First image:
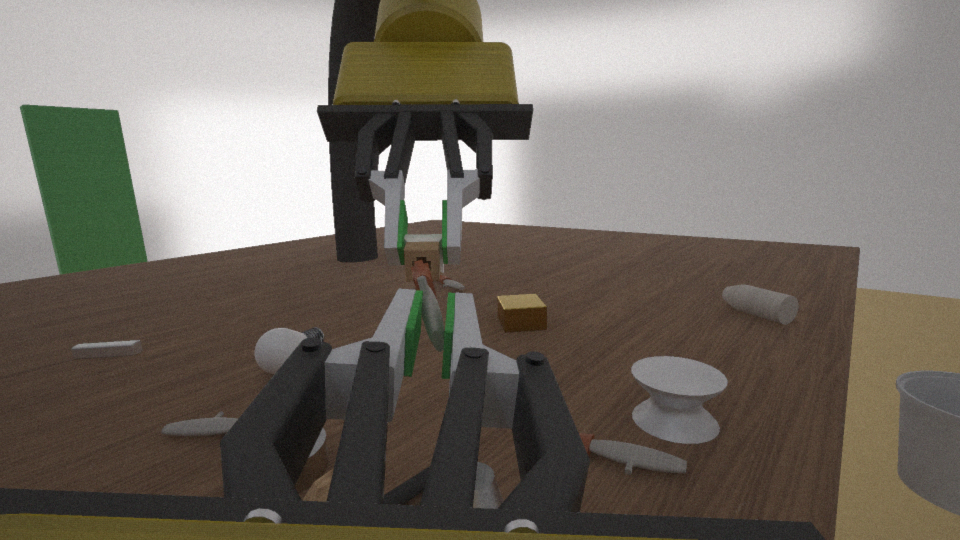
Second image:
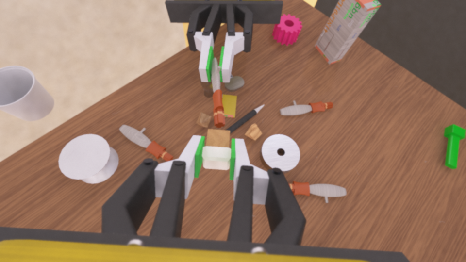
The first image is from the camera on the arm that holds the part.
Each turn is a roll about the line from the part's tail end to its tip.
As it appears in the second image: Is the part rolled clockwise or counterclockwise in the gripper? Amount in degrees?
Clockwise, 18°
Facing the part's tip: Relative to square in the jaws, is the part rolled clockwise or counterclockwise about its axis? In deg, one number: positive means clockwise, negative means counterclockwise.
18
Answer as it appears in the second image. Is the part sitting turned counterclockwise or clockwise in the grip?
Clockwise
